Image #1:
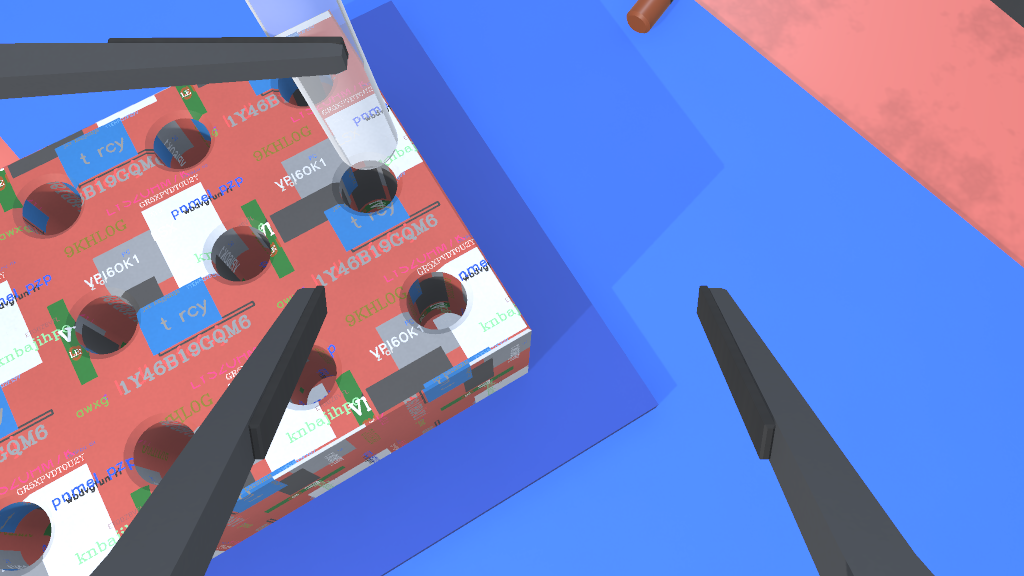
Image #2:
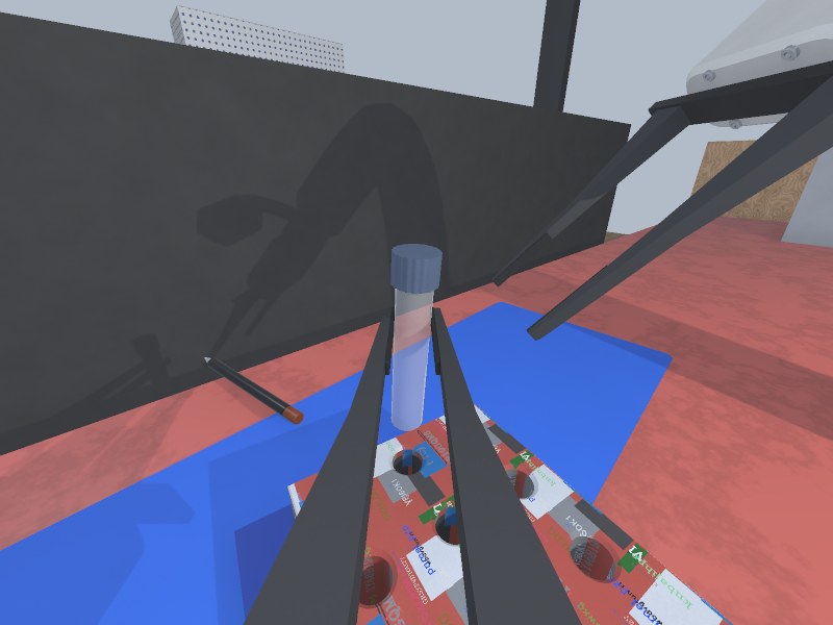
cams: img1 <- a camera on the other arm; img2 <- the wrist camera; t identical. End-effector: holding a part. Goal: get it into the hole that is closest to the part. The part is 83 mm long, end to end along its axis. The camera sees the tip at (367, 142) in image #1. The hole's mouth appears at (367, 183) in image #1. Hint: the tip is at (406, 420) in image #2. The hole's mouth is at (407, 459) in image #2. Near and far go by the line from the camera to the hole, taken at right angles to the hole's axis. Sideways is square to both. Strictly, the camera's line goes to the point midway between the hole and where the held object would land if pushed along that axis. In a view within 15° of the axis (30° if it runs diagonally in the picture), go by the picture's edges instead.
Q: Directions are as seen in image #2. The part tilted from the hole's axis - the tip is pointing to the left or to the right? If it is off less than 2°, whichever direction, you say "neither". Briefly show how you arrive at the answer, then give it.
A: Tip at (406, 420)
50 mm back along its center line: (412, 329)
If it were straight, that would be at (405, 325)
The difference has a component of 6.4 px to the right
At about 2.45 px/mm, that's 6.4 / 2.45 = 2.6 mm
Its back end leans asin(2.6 / 50) = 3° that way, so its tip points to the left
Final answer: Left
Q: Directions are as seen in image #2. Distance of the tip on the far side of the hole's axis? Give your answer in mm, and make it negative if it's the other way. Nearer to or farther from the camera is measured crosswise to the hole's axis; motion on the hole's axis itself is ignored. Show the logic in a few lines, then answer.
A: Image #2: tip at (406, 420), hole at (407, 459)
Image #1: tip at (367, 142), hole at (367, 183)
Let g be the gap along the axis, d the offset away from image #2's camera, and s the offset to the right in image #2
s ≈ -0.3 mm
In image #2 it looks 16.8 mm out along the axis: 0.67 g + 0.75 d = 16.8
In image #1 it looks 3.4 mm across the axis (right is positive): 0.94 d - 0.35 s = 3.4
Solving: g = 21.2 mm, d = 3.5 mm
Final answer: 3.5
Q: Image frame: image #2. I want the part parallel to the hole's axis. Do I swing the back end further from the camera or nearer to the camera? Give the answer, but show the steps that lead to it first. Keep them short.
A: Tip at (406, 420)
50 mm back along its center line: (412, 329)
If it were straight, that would be at (405, 325)
The difference has a component of 3.5 px nearer to the camera
At about 1.12 px/mm, that's 3.5 / 1.12 = 3.1 mm
Its back end leans asin(3.1 / 50) = 4° that way, so its tip points further from the camera
Final answer: Further
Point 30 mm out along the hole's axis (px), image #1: (346, 125)
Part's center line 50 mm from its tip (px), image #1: (305, 21)
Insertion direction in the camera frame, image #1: [0.00, 0.32, 0.95]
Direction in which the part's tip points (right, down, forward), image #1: [0.06, 0.27, 0.96]
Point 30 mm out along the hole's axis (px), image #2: (407, 410)
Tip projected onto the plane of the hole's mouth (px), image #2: (406, 453)
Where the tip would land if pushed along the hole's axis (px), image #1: (380, 182)
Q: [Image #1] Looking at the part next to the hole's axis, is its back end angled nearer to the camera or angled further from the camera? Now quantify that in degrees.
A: Nearer, 2°
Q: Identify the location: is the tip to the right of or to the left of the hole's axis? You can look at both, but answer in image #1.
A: Right
